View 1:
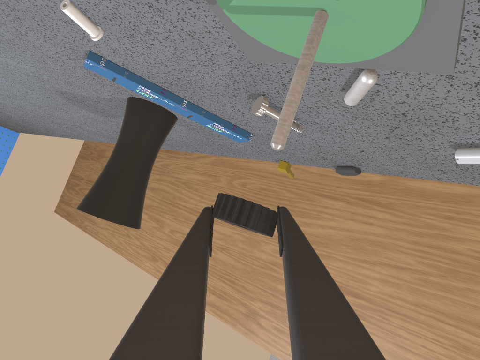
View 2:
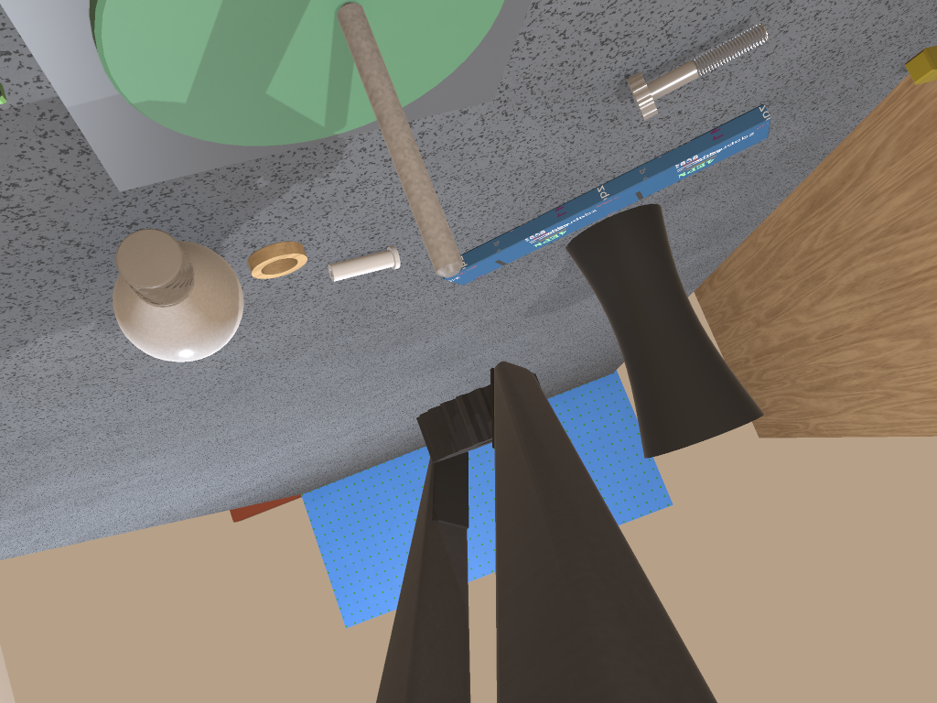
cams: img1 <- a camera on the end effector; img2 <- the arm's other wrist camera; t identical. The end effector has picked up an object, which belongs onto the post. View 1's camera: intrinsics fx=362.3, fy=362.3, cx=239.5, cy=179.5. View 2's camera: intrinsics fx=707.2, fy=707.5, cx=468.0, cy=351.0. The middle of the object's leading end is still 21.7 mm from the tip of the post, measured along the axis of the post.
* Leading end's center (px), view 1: [248, 204]
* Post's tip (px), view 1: [276, 149]
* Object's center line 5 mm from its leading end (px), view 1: [244, 218]
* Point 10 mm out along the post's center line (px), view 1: [267, 175]
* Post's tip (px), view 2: [452, 274]
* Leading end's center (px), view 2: [476, 396]
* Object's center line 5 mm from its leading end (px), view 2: [486, 423]
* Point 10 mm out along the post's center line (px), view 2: [472, 326]
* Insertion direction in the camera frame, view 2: [-0.36, -0.92, 0.16]
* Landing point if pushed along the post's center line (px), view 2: [432, 282]
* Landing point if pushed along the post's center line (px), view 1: [269, 144]
